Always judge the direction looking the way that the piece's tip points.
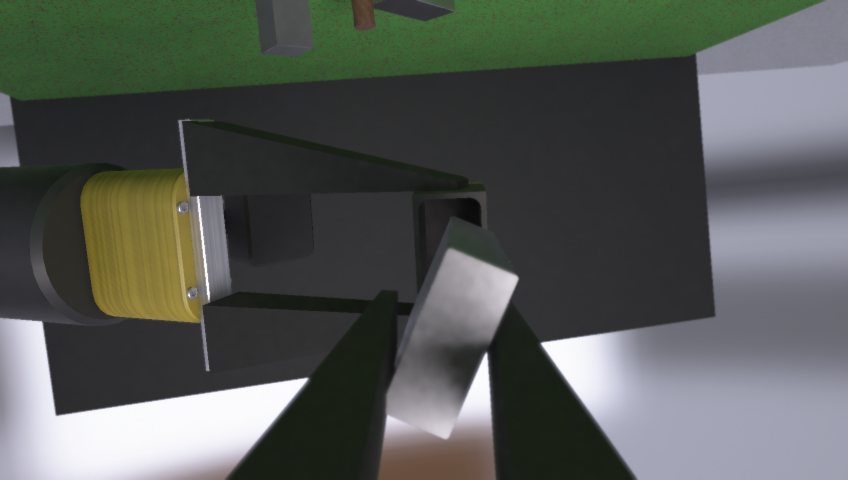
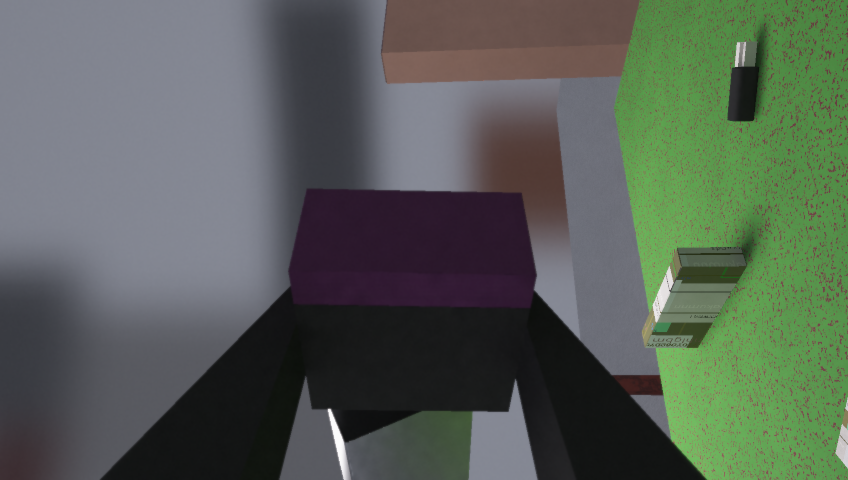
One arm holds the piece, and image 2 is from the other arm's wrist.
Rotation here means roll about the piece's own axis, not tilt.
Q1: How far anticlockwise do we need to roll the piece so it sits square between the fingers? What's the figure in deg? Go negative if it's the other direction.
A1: 20.5
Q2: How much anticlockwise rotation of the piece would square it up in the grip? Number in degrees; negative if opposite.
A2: 20.5
